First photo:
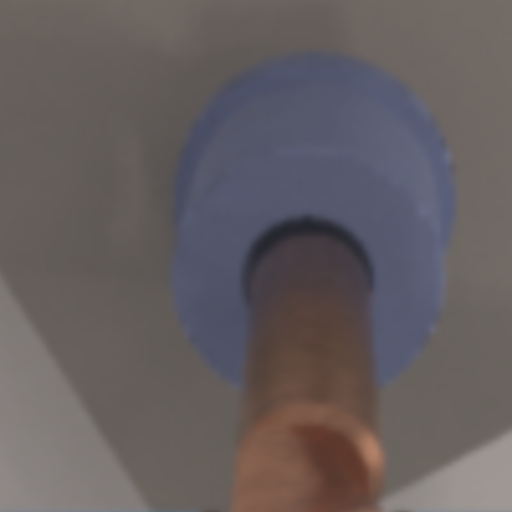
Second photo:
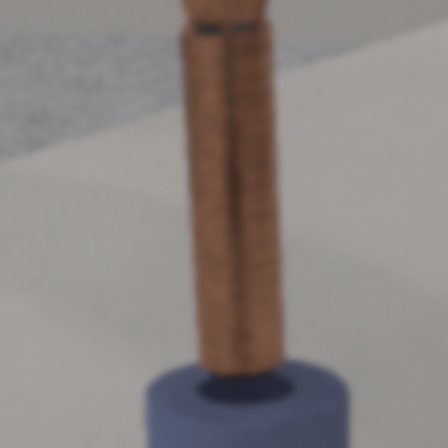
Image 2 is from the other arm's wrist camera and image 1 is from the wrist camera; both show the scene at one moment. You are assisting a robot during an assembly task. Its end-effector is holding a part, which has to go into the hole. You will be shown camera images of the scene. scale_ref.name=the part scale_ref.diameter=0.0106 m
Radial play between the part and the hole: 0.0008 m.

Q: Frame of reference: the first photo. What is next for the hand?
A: It's lined up and straight, so push it straight in.
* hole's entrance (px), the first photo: (307,280)
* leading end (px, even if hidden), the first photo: (310,287)
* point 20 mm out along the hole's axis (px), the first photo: (301,359)
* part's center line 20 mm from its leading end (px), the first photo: (310,367)
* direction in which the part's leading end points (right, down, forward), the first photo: [0.00, -0.19, 0.98]
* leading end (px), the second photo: (242,367)
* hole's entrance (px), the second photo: (245,388)
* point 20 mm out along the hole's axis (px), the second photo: (241,230)
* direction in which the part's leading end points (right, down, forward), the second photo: [0.09, 0.92, 0.38]
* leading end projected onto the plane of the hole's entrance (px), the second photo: (243,388)
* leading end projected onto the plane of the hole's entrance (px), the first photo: (311,277)
